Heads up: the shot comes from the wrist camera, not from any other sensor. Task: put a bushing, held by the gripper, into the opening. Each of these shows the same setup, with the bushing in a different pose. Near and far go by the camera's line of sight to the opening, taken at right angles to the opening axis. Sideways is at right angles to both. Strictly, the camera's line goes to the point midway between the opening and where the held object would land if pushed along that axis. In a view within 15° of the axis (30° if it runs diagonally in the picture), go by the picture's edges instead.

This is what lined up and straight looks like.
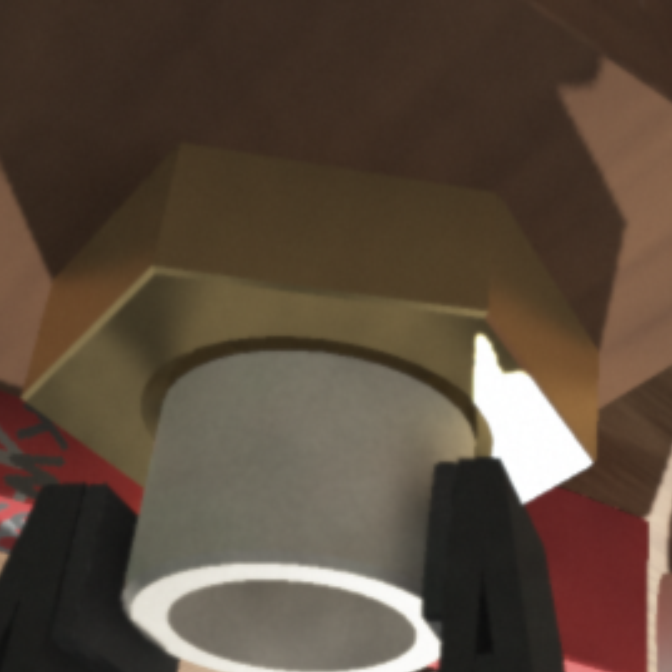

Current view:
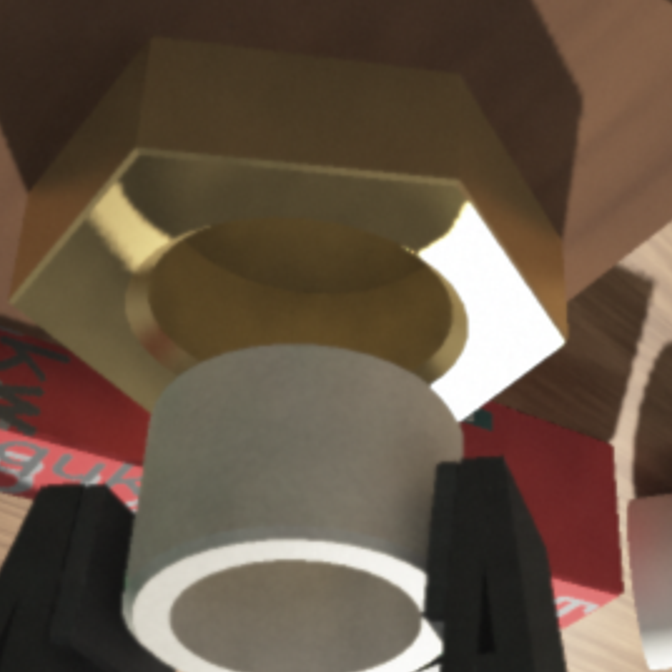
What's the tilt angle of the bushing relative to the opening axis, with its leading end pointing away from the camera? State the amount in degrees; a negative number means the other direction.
6
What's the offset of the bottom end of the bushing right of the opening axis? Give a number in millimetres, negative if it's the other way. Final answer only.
1.2
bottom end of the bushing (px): [311, 442]
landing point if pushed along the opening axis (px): [316, 335]
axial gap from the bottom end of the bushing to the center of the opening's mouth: 12.3 mm

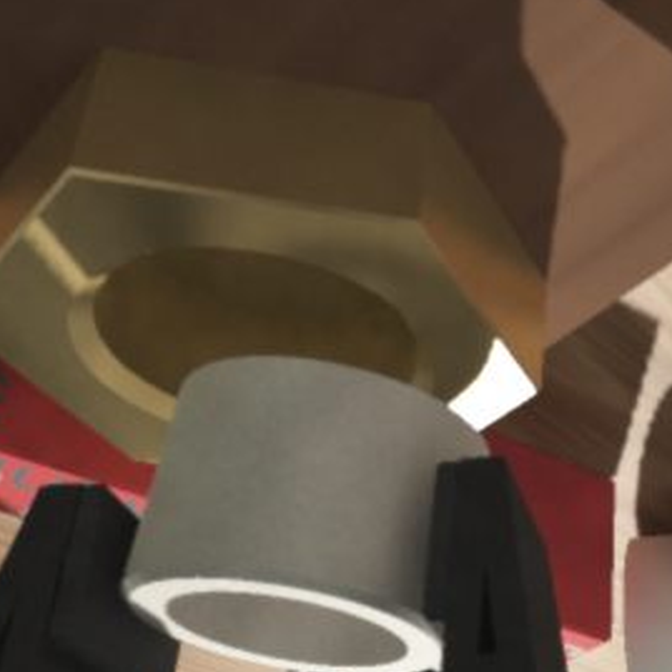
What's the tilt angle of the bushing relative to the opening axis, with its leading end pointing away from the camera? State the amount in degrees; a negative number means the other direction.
-8
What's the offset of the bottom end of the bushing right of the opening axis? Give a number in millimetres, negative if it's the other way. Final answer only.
7.9
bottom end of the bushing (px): [338, 430]
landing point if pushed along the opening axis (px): [344, 387]
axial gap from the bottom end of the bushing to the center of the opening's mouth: 4.9 mm

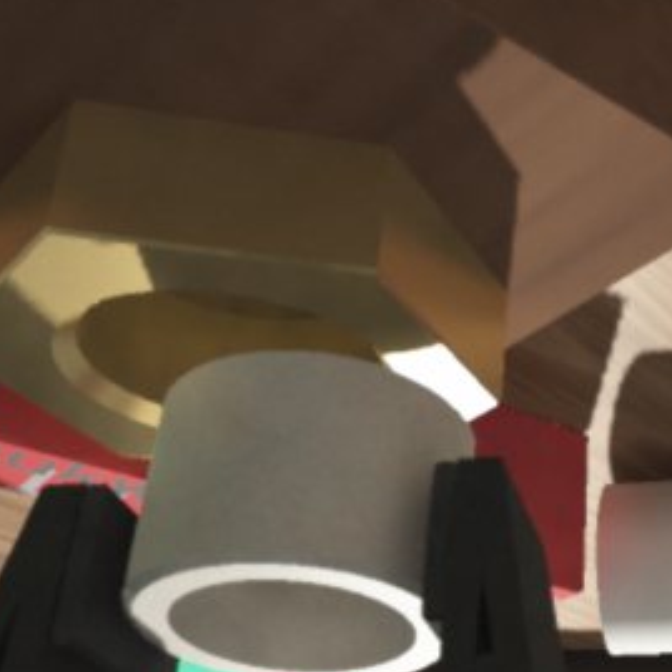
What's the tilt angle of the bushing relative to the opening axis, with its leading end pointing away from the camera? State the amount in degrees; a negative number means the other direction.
5
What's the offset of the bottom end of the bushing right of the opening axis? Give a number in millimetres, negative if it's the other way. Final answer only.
8.7
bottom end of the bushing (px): [323, 435]
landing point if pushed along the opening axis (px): [331, 364]
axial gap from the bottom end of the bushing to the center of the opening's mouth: 7.6 mm

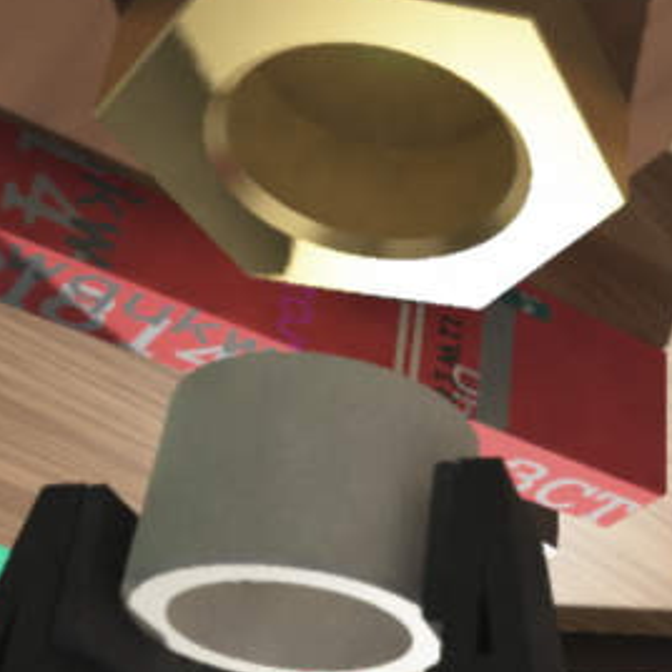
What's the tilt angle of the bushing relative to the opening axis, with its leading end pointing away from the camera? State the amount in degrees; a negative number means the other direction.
-1
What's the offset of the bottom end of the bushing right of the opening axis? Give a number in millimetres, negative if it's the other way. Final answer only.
-0.6
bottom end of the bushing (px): [329, 434]
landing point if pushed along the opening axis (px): [361, 203]
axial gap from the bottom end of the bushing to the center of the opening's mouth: 28.0 mm

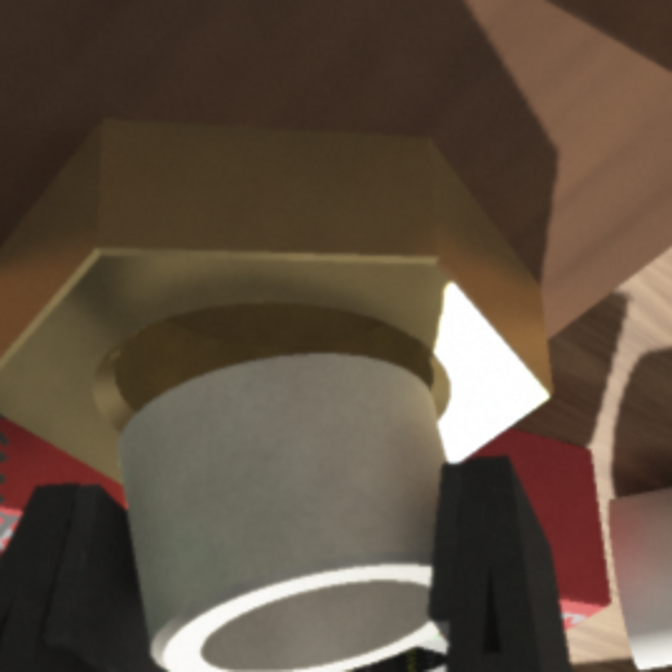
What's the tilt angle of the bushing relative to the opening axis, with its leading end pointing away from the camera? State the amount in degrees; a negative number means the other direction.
-1
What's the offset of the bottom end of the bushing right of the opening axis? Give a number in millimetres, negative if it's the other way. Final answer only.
0.1
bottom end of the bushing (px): [282, 433]
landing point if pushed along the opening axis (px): [281, 397]
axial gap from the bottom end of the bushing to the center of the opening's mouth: 3.8 mm

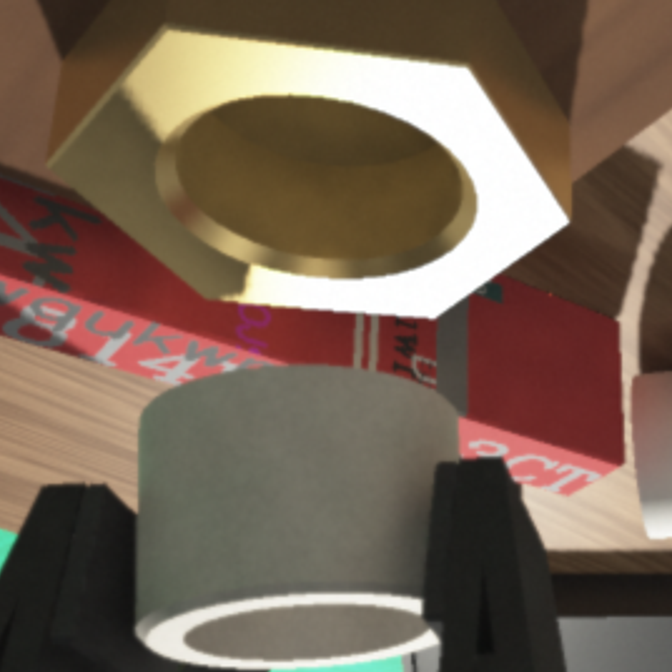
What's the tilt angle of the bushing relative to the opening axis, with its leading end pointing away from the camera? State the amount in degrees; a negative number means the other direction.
-4
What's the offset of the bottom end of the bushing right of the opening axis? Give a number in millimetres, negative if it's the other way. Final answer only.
-0.3
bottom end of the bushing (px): [304, 427]
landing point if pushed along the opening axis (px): [320, 178]
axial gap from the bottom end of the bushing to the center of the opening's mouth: 28.1 mm

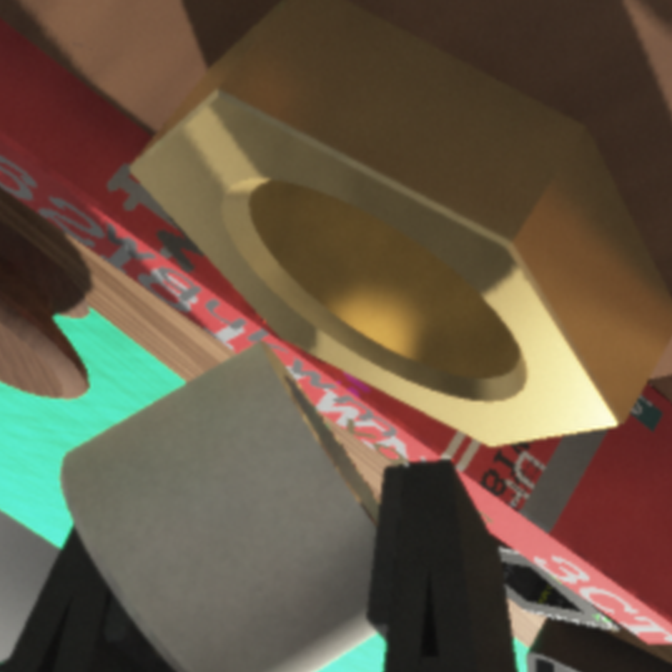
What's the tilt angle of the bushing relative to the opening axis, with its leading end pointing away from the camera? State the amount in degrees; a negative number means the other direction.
-20
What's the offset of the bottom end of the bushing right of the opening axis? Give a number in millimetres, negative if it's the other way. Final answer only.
6.4
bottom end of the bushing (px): [349, 470]
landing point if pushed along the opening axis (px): [431, 344]
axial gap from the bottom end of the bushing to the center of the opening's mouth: 14.8 mm
